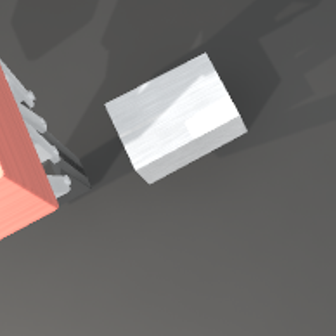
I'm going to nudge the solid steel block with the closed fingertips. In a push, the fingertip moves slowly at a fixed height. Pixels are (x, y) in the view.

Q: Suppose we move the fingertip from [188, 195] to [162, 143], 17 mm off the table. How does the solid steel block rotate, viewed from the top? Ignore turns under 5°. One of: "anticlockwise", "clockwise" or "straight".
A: clockwise
